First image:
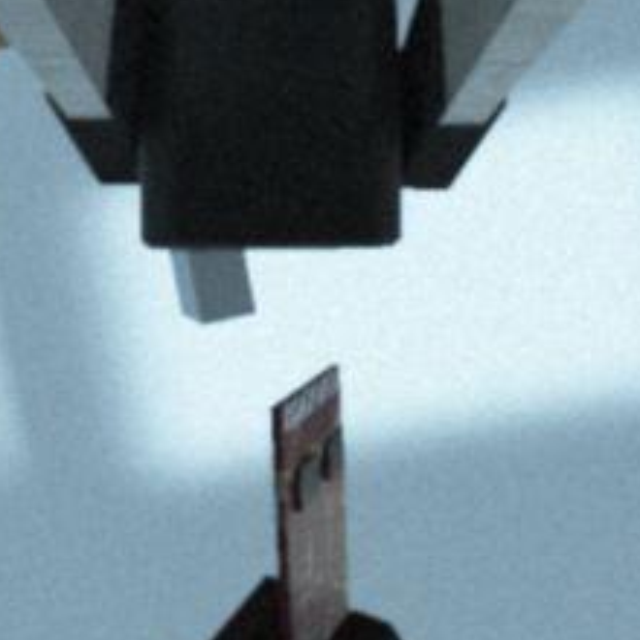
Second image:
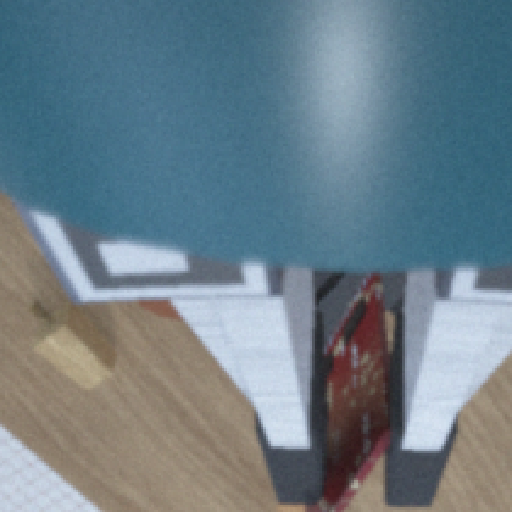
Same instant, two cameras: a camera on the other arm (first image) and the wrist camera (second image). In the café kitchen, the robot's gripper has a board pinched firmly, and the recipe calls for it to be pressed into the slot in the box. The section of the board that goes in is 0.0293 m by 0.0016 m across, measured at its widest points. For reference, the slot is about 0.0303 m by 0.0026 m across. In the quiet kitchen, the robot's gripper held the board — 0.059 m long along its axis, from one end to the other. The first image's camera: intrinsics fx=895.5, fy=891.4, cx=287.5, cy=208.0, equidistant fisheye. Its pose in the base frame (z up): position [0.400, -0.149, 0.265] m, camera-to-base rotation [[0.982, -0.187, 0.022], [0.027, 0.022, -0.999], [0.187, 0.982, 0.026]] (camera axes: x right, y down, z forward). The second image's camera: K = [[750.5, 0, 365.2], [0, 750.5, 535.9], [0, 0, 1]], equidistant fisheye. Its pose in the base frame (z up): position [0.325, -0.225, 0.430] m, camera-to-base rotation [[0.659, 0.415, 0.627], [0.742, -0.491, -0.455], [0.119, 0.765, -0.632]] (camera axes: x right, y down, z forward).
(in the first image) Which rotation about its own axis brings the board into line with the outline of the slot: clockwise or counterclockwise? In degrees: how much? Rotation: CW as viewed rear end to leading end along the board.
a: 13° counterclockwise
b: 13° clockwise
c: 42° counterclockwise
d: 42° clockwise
b
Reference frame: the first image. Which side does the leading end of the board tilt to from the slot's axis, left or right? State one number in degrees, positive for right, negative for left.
-2
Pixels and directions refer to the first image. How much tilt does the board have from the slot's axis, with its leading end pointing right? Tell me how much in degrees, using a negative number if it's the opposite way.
-2
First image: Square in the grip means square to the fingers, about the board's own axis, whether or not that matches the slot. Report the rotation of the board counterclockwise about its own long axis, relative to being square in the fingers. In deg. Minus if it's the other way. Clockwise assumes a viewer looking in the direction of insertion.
-26
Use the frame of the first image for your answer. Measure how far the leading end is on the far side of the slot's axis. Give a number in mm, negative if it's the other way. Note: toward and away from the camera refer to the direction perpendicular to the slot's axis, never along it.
4.3
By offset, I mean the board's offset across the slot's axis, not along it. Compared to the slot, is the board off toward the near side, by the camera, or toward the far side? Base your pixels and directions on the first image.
Toward the far side, 4.3 mm.
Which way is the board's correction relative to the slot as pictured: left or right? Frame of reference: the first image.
Left
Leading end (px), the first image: (308, 382)
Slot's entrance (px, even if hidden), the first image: (288, 240)
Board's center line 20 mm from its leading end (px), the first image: (313, 509)
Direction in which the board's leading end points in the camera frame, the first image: [-0.04, -1.00, -0.02]
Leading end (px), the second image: (344, 319)
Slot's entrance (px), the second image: (351, 262)
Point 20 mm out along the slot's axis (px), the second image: (350, 297)
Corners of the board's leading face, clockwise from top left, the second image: (373, 263), (380, 266), (318, 372), (311, 369)
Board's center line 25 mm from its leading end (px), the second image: (345, 380)
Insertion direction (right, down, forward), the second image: [0.00, -0.68, 0.73]
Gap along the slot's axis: 21.1 mm
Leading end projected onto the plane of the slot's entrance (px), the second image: (346, 281)
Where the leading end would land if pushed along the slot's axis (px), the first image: (306, 239)
